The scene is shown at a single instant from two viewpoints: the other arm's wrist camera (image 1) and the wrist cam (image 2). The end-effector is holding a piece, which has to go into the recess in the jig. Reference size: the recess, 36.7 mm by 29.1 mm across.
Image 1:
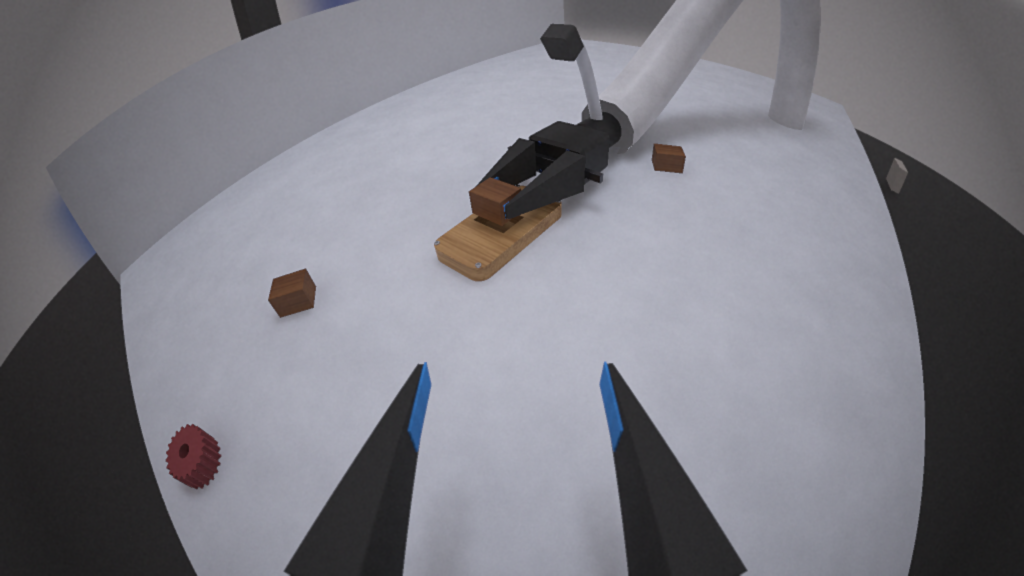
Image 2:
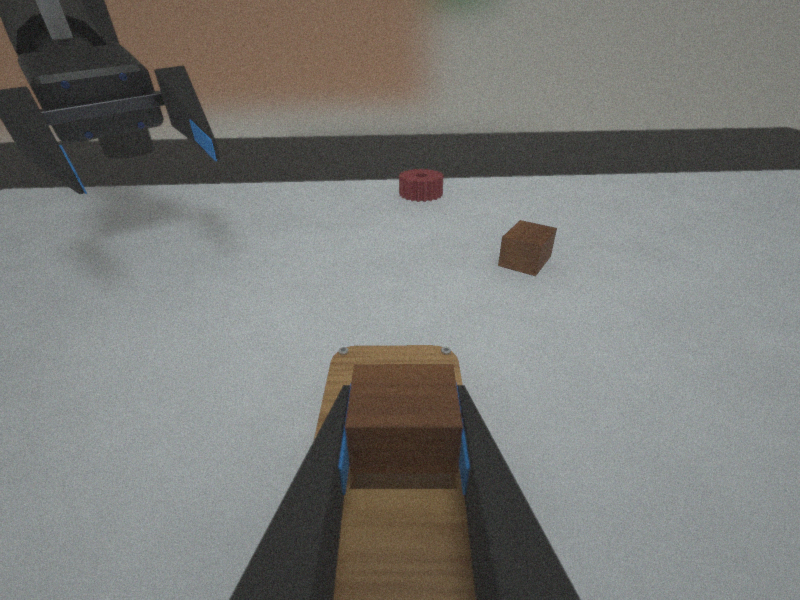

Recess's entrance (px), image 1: (498, 218)
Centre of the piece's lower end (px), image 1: (497, 211)
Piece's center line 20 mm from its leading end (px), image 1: (494, 193)
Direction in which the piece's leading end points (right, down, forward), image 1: [0.08, 0.69, 0.72]
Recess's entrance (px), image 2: (403, 452)
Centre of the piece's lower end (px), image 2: (404, 439)
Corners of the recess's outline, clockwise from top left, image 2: (357, 421), (449, 421), (457, 489), (349, 489)
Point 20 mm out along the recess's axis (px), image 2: (403, 415)
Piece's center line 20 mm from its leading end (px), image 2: (403, 400)
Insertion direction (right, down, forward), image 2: [0.01, 0.83, 0.55]
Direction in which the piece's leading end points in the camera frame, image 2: [0.01, 0.84, 0.55]
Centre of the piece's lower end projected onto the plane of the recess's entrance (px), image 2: (404, 451)
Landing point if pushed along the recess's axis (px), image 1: (498, 218)

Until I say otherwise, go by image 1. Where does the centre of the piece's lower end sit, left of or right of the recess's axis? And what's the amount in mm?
Left, 0.5 mm
